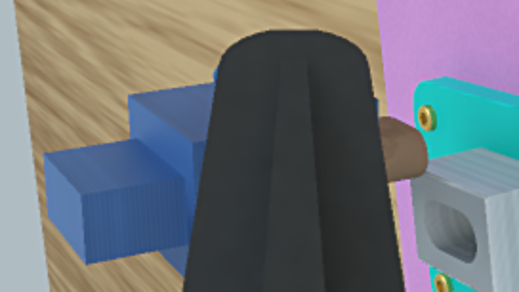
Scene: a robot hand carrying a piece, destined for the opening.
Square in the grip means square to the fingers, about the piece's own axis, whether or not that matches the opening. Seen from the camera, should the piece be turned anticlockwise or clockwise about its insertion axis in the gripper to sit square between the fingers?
Clockwise
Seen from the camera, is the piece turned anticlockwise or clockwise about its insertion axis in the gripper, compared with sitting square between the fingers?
Anticlockwise
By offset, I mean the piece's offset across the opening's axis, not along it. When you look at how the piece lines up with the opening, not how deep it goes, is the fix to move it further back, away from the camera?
No
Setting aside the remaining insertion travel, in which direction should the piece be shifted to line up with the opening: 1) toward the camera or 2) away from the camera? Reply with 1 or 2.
1
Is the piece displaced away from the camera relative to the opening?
Yes
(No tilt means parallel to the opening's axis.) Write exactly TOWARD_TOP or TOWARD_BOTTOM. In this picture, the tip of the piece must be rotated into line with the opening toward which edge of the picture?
TOWARD_TOP
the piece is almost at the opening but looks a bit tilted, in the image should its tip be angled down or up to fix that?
its tip should be angled up.
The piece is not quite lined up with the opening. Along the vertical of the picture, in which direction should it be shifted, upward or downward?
Downward
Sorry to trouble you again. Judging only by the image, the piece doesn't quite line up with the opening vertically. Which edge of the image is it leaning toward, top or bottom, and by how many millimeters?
Top, 12 mm
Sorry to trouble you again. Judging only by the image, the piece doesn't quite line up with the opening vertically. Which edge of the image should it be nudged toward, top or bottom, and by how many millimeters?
Bottom, 12 mm
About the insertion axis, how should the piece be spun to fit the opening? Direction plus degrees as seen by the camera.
CCW 4°
